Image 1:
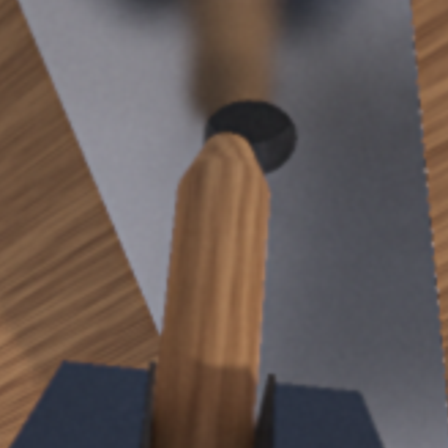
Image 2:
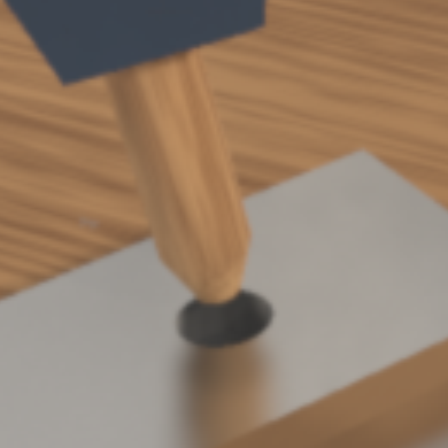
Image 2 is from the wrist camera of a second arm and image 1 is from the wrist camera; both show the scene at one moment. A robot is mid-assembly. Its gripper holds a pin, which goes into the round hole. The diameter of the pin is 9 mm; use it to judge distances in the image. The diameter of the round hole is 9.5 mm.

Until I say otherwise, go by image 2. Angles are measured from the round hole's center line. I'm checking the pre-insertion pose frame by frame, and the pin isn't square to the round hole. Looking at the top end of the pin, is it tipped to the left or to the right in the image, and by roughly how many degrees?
To the left, about 6°
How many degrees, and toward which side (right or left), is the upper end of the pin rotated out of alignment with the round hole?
6° to the left
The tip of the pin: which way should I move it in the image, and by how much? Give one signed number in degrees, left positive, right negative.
6°
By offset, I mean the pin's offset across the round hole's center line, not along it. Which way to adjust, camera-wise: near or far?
Near.
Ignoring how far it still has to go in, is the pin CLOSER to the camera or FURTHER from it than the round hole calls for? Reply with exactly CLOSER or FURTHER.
FURTHER
